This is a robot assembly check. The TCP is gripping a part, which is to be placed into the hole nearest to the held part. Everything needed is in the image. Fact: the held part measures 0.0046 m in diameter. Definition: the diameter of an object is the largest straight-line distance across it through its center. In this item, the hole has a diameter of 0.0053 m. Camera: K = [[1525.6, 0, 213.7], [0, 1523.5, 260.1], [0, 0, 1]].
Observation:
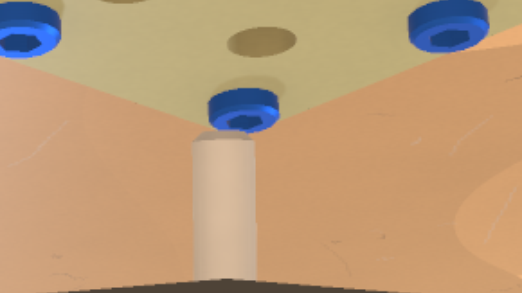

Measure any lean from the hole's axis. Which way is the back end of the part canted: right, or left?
It's canted left.
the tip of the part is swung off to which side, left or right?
right
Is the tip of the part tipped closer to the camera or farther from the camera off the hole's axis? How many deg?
17 degrees closer
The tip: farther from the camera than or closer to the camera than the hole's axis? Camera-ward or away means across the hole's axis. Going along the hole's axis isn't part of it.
farther
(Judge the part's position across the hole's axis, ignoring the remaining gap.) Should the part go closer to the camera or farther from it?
Closer
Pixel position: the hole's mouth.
(261, 42)
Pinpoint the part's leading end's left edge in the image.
(201, 132)
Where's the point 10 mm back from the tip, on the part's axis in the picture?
(225, 267)
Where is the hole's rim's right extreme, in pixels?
(296, 39)
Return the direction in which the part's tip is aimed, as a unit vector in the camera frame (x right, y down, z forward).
[-0.01, -1.00, 0.00]
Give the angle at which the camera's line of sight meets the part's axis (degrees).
85
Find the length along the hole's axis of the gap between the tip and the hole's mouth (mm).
6.7
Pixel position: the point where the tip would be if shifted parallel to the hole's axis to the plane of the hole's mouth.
(217, 49)
